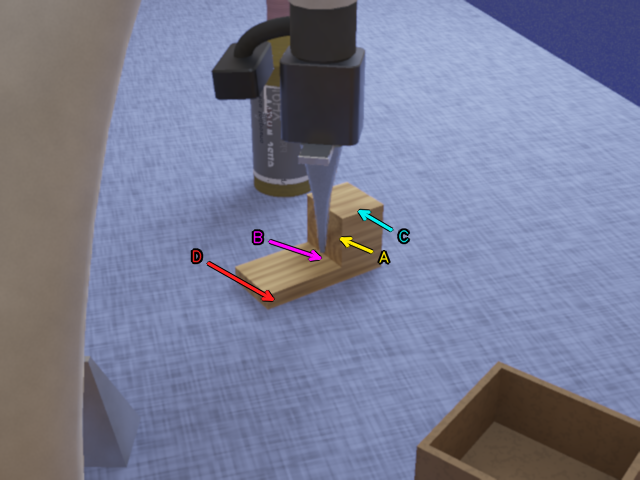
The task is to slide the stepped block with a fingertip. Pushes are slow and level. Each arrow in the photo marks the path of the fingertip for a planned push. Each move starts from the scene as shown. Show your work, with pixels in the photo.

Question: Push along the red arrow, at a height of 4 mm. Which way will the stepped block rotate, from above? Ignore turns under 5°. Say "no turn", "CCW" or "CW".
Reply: Center of mass: [328, 243]
Path: [208, 263] to [272, 299]
Looking along the push, its line passes 74 mm right of the center of mass.
Pushing on the right turns it counterclockwise.
Answer: CCW

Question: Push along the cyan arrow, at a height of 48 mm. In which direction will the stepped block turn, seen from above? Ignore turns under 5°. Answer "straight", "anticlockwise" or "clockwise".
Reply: Center of mass: [328, 243]
Path: [391, 229] to [360, 211]
Looking along the push, its line passes 29 mm right of the center of mass.
Pushing on the right turns it counterclockwise.
Answer: anticlockwise
